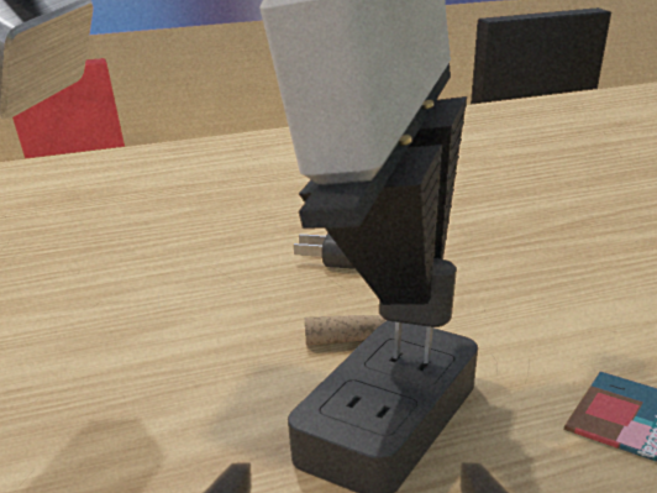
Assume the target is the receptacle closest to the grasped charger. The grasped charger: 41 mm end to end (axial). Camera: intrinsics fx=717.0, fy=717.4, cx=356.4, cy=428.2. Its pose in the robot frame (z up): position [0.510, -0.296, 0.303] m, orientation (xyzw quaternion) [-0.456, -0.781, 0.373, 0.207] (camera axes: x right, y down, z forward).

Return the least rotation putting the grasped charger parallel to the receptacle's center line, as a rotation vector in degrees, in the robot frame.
[-2, 8, 0]
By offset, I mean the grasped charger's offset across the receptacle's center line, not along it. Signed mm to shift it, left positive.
1 mm
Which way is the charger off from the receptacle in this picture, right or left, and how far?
Right, 1 mm
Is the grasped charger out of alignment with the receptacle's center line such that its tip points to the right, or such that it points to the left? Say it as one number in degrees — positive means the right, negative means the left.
-2
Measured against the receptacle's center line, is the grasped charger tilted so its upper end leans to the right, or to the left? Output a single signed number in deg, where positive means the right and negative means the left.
2
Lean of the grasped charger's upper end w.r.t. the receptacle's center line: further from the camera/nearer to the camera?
Further
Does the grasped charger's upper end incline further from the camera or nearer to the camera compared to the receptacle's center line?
Further
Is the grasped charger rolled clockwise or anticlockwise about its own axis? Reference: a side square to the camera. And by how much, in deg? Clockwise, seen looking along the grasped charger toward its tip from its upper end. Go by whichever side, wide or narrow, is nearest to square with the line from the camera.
Clockwise, 11°
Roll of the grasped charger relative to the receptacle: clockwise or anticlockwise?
Anticlockwise
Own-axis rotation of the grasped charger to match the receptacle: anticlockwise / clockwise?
Clockwise
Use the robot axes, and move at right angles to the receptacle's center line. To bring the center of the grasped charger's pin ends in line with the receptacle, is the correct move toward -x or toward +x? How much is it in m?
0.000 m
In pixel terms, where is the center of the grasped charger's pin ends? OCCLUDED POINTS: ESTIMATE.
(411, 358)
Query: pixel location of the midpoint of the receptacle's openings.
(409, 361)
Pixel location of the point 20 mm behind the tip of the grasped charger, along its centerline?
(415, 312)
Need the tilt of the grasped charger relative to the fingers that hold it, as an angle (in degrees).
15°
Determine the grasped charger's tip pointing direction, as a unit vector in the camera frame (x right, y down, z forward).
[-0.03, 0.85, 0.52]
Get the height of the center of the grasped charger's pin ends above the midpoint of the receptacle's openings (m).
0.002 m
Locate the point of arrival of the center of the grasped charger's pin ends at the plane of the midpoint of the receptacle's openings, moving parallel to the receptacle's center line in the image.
(411, 361)
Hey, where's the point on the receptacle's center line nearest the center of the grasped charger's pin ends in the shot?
(409, 358)
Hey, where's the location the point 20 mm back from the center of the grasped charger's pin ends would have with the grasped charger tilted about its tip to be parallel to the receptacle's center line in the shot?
(413, 315)
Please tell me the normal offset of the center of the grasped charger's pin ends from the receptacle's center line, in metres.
0.001 m
